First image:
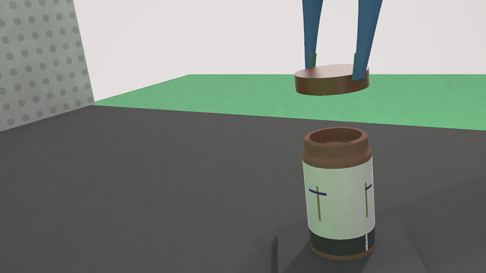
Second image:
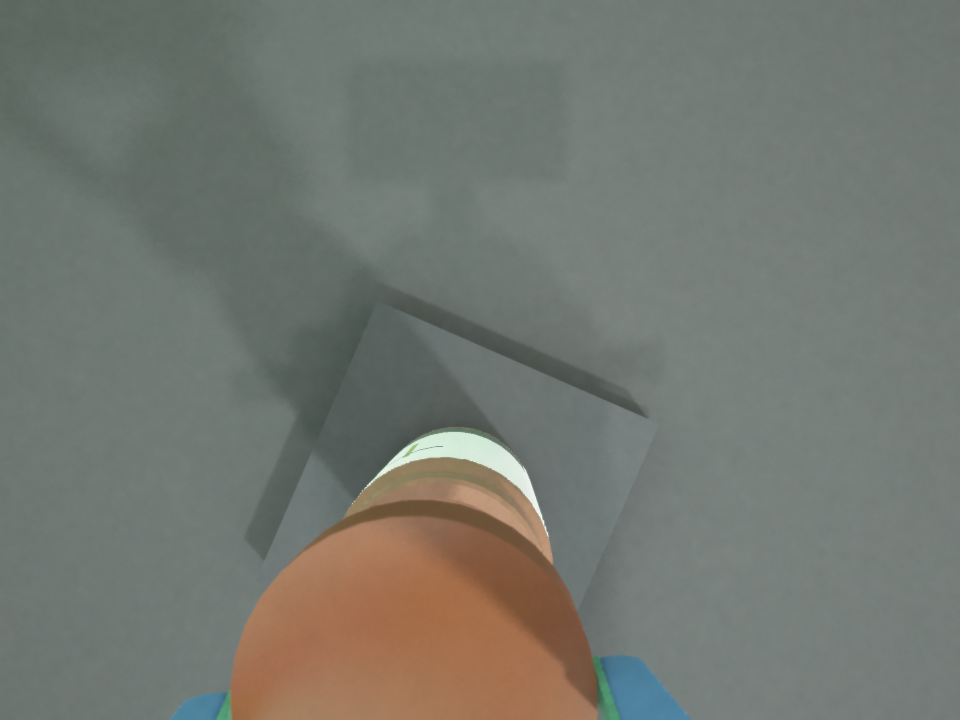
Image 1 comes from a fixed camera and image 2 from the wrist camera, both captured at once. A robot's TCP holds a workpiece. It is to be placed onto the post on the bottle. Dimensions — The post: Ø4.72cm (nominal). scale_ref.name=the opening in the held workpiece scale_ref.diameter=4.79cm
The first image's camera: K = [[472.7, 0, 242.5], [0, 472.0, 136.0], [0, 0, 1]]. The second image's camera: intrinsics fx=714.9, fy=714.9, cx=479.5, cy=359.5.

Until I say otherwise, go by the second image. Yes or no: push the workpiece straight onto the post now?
Yes. It's lined up and straight, so guide it straight on.

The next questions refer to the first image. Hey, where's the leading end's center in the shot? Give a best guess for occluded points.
(332, 87)

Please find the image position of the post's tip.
(335, 135)

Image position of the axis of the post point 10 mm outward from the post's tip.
(334, 122)

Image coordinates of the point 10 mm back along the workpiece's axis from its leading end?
(331, 73)

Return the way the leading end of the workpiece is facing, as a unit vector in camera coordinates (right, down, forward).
[0.12, 0.95, 0.28]

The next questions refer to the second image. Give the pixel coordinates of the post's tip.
(437, 589)

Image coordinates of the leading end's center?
(421, 663)

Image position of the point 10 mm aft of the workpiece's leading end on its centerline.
(414, 692)

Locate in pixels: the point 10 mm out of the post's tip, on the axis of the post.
(433, 605)

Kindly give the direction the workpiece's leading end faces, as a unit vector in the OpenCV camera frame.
[0.02, 0.00, 1.00]

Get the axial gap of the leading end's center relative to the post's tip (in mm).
36.6 mm

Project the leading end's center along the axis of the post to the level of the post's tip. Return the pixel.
(438, 589)

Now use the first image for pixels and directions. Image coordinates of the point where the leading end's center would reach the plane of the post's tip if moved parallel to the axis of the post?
(335, 135)
